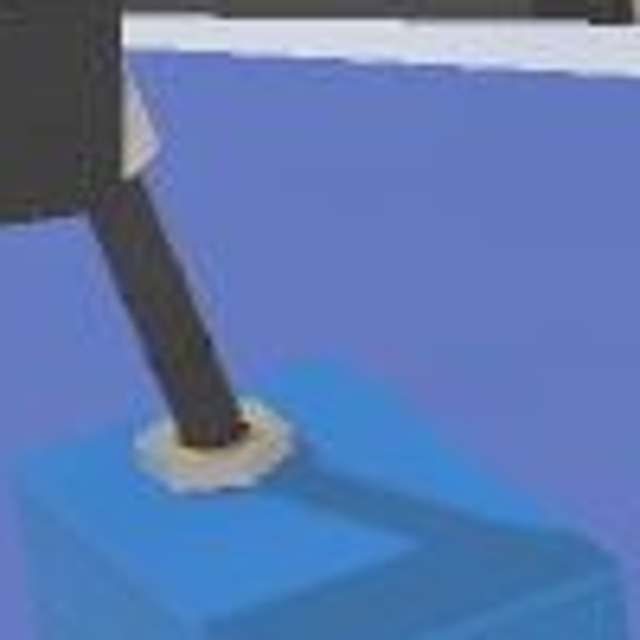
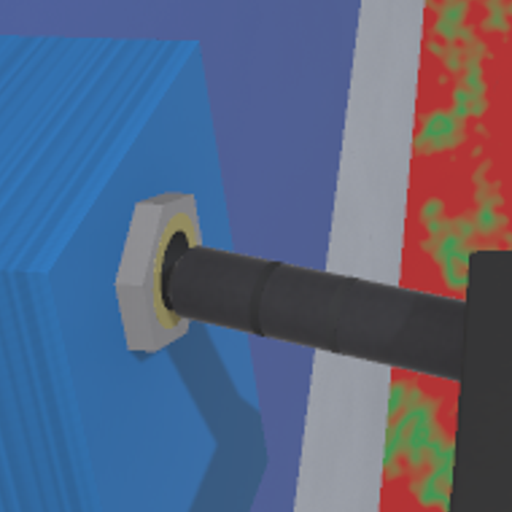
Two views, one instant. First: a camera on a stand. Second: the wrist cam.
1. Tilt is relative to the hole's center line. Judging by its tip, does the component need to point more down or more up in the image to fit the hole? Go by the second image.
down
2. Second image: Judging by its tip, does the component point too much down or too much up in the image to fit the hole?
up
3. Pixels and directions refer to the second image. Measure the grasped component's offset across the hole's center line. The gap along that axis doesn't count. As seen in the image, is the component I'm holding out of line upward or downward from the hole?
downward
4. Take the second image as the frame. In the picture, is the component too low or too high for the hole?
It's too low in the picture.
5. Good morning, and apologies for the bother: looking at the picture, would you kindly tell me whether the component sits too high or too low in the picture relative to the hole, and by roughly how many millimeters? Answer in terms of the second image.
Too low, by 0.8 mm
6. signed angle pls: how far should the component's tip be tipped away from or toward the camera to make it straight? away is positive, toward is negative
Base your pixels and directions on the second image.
-11°
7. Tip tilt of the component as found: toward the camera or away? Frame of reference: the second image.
As found, the tip is tilted 11° away from the camera.
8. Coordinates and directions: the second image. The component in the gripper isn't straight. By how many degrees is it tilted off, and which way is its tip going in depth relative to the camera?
11°, tip away from the camera
